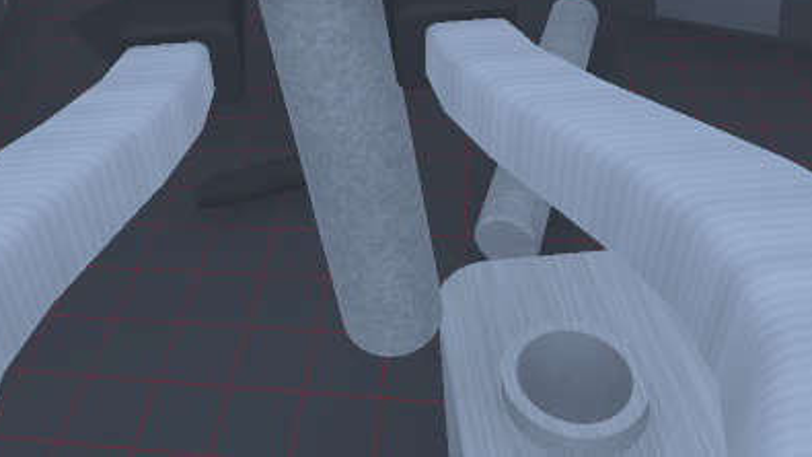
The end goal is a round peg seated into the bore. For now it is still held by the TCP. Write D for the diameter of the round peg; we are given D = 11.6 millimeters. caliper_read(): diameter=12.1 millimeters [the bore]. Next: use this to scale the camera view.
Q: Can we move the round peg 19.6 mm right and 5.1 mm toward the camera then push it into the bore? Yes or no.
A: No. Swing the round peg's top 4° right and 7° away from the camera, pivoting on its tip. Then make that move, and push it straight in.

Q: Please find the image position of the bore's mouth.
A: (573, 374)

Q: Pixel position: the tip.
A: (393, 314)

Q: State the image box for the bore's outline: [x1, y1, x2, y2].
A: [516, 330, 632, 423]

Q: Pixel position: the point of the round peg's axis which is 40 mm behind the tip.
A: (331, 39)

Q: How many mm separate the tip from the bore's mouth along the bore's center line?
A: 2.9 mm

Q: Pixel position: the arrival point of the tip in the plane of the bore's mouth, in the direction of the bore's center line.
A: (395, 333)

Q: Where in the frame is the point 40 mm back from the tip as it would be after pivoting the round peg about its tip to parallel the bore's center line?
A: (363, 8)
